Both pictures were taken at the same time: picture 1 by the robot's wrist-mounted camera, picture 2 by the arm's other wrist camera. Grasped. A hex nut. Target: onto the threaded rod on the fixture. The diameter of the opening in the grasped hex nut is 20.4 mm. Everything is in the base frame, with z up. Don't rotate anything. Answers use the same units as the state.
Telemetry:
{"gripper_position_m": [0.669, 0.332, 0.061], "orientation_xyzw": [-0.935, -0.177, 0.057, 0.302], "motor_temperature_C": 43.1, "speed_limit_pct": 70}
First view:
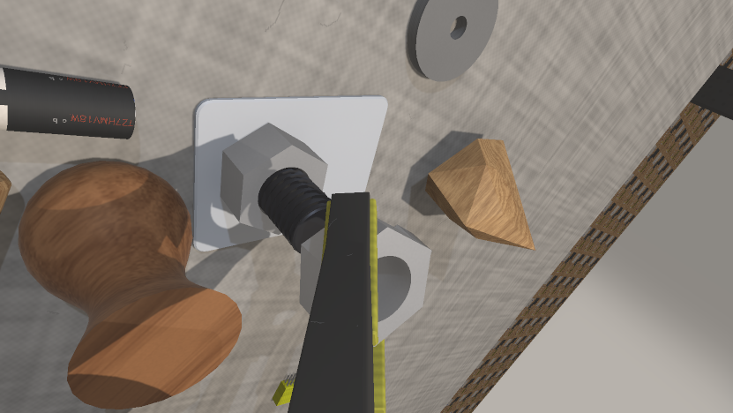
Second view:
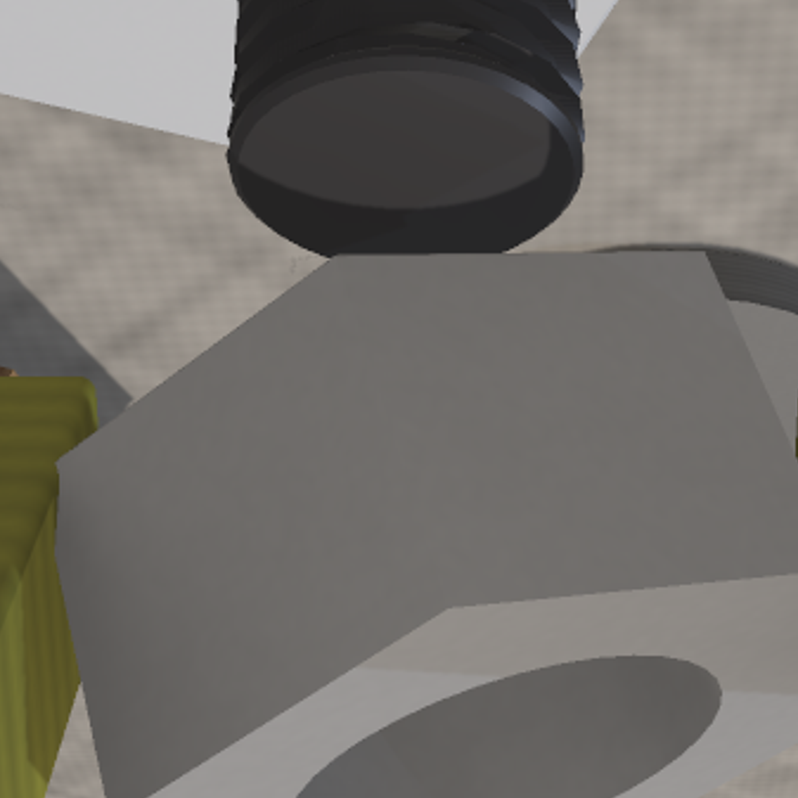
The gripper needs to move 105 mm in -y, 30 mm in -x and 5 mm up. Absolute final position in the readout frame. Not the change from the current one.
[0.639, 0.227, 0.066]
